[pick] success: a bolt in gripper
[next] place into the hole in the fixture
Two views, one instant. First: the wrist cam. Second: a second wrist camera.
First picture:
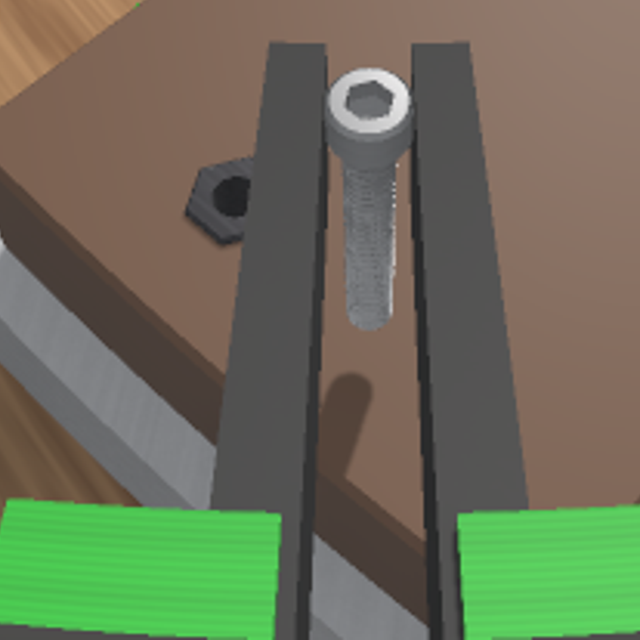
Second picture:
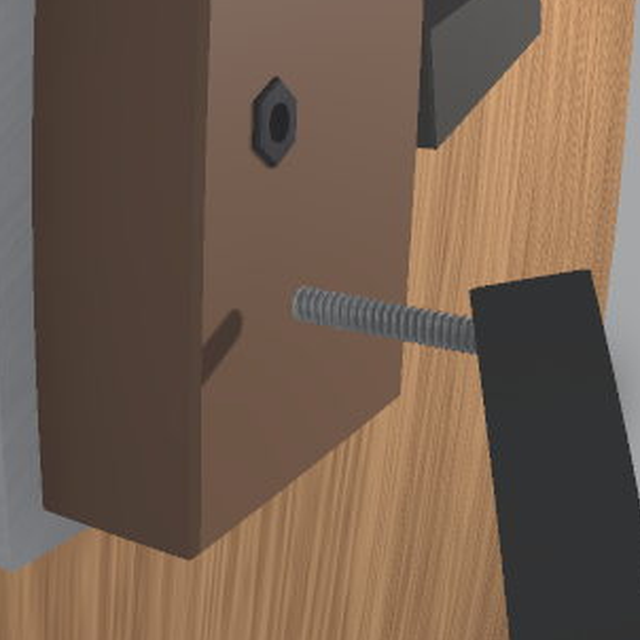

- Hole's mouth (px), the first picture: (235, 196)
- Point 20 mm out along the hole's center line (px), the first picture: (218, 97)
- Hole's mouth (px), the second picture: (279, 122)
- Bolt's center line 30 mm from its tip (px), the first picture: (369, 161)
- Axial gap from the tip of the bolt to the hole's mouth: 6 mm
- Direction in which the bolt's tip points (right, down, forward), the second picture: [-0.89, -0.14, 0.43]
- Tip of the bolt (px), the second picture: (299, 302)
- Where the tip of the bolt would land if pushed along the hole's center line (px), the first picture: (370, 334)

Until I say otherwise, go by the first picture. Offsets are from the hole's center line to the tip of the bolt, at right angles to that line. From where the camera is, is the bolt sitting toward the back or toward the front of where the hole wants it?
front
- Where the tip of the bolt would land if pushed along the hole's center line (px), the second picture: (263, 297)
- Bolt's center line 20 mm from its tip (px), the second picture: (437, 329)

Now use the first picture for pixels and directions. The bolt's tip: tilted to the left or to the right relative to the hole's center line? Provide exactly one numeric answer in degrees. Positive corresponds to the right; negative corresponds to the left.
-1

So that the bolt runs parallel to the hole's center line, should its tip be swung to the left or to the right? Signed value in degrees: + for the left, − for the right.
-1
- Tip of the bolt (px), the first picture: (369, 311)

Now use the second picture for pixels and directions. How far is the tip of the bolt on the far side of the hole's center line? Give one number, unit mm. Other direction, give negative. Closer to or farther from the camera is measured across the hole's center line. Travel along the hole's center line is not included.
2

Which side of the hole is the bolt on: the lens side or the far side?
the far side
